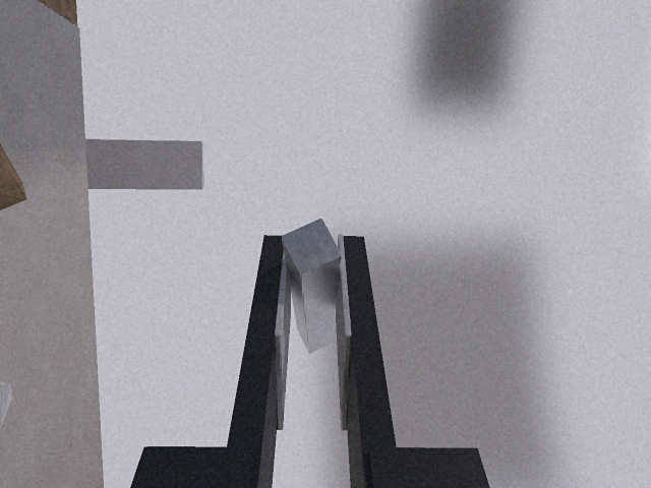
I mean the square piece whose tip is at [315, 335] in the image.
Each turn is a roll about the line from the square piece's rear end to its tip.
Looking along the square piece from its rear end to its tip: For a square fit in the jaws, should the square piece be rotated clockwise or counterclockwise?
clockwise
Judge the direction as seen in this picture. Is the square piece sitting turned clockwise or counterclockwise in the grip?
counterclockwise
